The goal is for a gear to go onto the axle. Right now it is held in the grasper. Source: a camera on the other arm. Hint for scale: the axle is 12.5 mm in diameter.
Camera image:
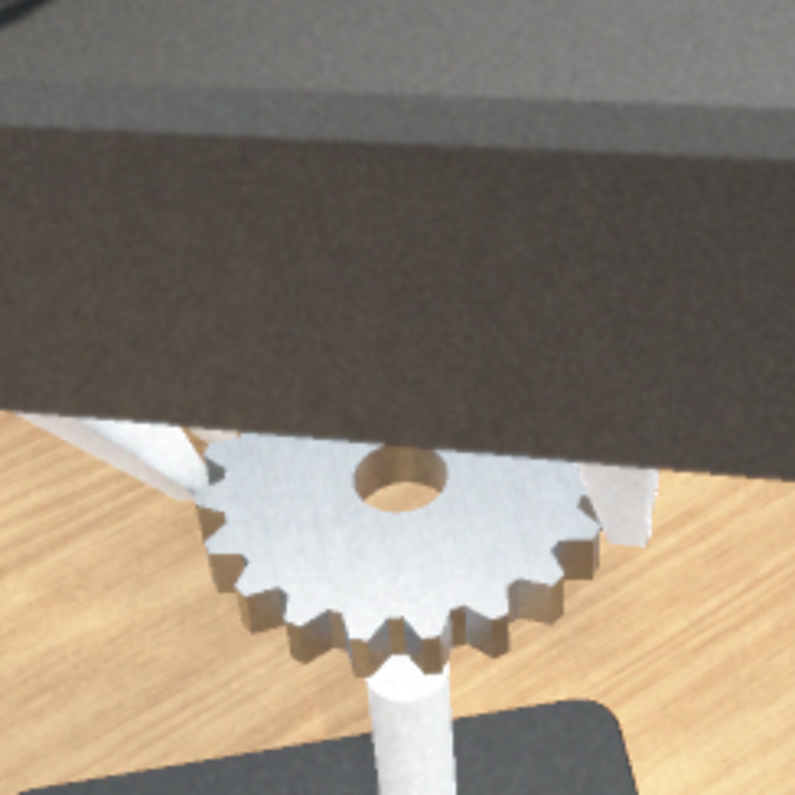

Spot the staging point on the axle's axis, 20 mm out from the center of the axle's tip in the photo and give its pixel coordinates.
[398, 584]

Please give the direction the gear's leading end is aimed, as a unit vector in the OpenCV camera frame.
[0.18, 0.53, 0.83]

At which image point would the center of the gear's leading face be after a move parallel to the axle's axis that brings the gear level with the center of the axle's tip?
[416, 663]

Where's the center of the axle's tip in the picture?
[406, 667]

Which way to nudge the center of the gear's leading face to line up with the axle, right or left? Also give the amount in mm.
left, 2 mm

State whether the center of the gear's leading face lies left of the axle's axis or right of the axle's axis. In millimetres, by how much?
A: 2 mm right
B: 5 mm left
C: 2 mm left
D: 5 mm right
A

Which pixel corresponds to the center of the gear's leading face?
[403, 517]

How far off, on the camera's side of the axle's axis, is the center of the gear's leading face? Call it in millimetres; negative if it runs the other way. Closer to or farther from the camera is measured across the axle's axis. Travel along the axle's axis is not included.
-1

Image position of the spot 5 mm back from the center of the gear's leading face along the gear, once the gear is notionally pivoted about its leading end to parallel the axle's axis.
[401, 493]

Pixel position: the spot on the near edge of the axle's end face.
[409, 700]

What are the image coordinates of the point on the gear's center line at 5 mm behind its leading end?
[401, 493]

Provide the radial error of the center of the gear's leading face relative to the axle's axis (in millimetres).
2 mm
